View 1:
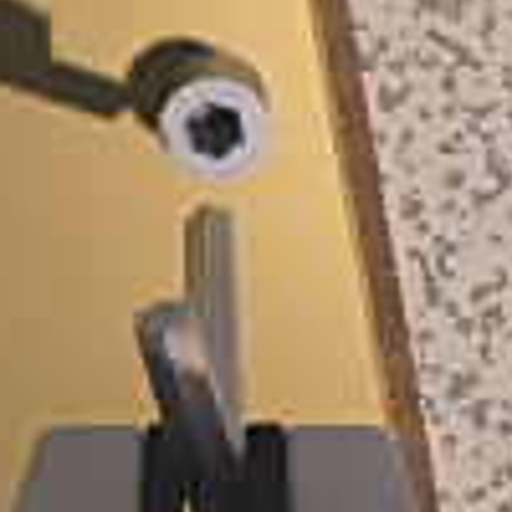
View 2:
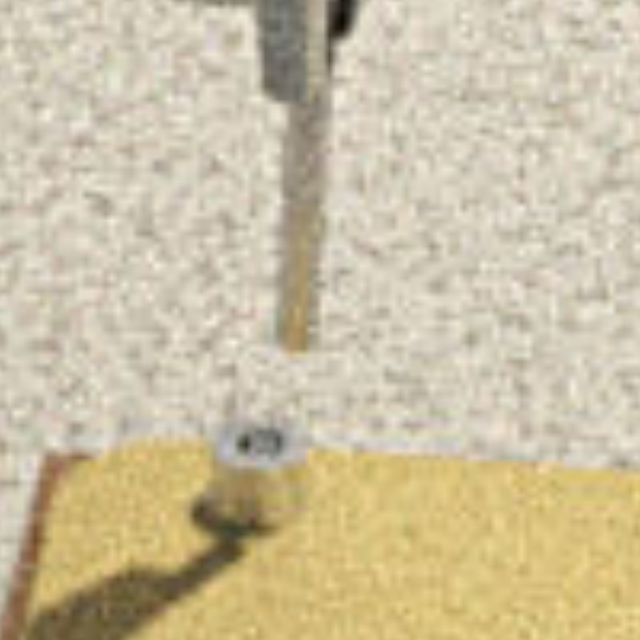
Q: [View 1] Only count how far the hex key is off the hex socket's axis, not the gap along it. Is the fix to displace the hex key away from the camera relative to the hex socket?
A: No
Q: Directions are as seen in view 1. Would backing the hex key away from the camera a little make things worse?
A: Yes
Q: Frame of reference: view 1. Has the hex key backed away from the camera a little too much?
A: Yes
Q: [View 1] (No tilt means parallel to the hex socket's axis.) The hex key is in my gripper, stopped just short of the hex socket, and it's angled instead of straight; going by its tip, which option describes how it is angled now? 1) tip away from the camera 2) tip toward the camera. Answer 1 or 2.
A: 2
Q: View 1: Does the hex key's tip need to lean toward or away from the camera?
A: It needs to lean away from the camera.
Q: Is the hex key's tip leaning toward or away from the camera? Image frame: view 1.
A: It's leaning toward the camera.
